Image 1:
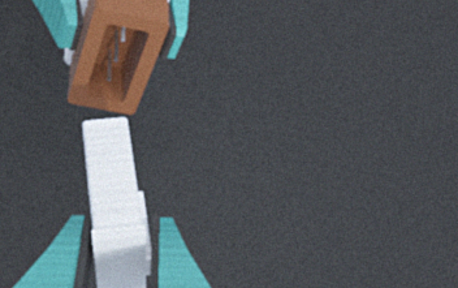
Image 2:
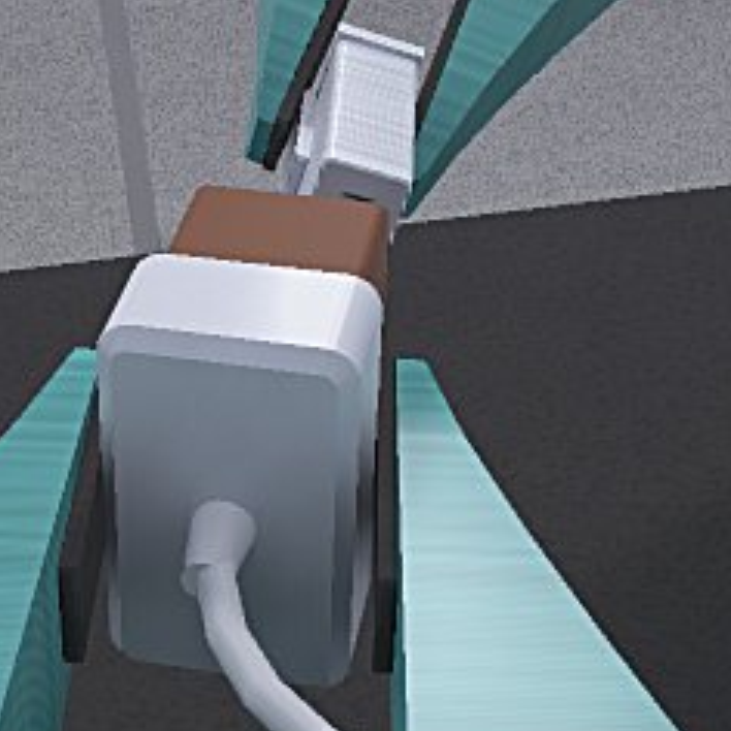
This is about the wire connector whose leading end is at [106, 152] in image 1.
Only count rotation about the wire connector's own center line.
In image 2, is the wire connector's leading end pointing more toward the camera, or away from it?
toward
